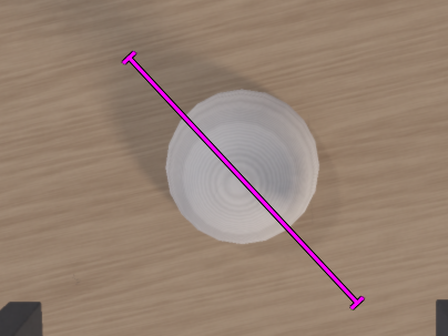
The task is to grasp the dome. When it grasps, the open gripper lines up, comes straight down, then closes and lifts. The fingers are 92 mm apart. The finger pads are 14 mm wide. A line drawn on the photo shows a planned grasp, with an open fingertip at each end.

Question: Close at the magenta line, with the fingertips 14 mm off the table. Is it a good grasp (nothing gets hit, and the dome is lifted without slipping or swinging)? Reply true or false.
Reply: false
